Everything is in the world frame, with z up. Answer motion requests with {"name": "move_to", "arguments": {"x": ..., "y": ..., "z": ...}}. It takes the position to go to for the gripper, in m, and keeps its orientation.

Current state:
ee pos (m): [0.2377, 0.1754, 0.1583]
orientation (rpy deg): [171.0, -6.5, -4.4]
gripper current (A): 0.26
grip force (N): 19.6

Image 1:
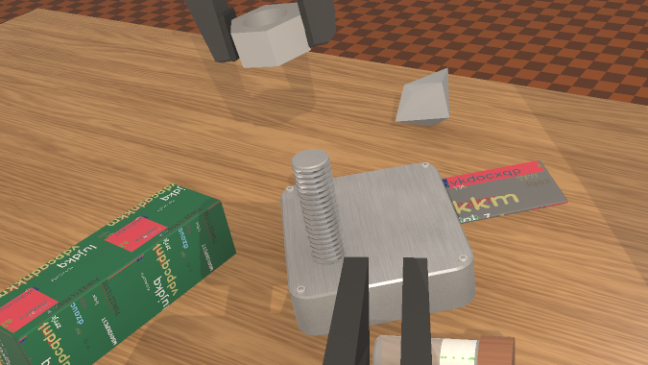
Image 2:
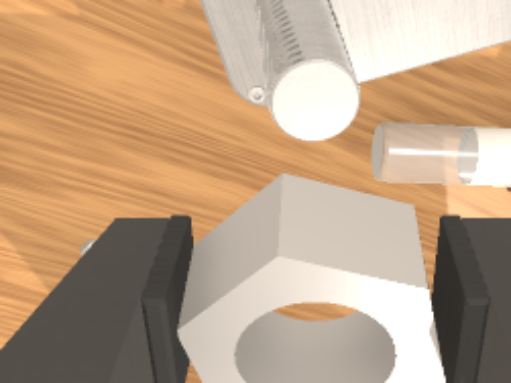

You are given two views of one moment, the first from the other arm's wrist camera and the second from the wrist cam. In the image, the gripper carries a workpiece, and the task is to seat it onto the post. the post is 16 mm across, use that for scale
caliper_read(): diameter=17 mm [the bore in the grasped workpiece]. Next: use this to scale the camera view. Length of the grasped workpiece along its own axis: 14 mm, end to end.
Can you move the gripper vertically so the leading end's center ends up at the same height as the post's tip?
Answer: {"name": "move_to", "arguments": {"x": 0.2377, "y": 0.1754, "z": 0.1137}}
